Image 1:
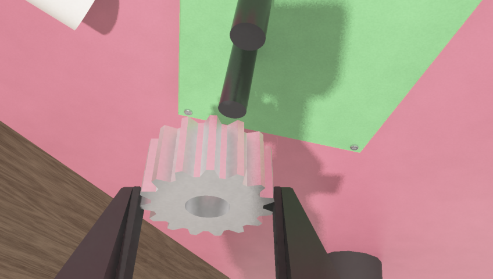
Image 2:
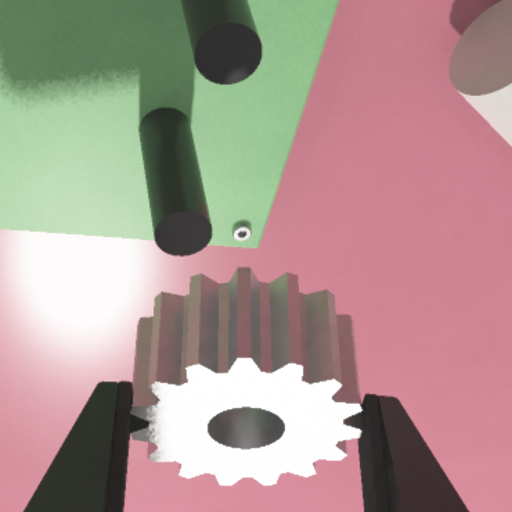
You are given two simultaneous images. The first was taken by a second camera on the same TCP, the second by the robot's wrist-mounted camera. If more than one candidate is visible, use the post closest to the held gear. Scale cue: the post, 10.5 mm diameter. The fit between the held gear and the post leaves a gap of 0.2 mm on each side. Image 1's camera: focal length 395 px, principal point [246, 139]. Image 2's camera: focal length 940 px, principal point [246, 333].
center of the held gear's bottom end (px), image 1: [210, 155]
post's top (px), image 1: [247, 37]
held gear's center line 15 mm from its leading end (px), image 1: [207, 206]
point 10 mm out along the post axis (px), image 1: [242, 62]
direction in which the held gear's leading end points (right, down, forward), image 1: [-0.01, -0.79, 0.62]
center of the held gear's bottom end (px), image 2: [245, 340]
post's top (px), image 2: [183, 234]
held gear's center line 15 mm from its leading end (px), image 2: [246, 428]
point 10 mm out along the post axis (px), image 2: [190, 273]
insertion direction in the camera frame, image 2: [-0.16, -0.73, 0.67]
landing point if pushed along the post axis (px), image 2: [212, 190]
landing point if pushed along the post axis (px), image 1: [232, 59]

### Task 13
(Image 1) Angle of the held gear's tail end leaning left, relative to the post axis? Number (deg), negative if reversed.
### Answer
-8

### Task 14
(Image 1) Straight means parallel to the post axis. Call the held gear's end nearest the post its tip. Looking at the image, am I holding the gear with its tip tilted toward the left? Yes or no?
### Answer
Yes

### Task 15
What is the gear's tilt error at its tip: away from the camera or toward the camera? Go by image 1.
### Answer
The tip is off by 7° away from the camera.

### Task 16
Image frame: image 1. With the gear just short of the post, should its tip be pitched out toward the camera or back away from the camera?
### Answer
Out toward the camera

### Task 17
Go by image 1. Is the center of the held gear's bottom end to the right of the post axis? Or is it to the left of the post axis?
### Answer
left

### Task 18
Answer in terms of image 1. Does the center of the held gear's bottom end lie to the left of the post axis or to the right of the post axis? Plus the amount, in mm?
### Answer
left, 2.9 mm

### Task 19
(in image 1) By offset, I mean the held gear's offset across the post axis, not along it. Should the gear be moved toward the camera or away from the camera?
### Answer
toward the camera

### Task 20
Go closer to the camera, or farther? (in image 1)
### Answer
Closer.

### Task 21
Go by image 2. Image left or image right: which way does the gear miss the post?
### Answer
Image right

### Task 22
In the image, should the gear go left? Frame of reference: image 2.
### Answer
Yes
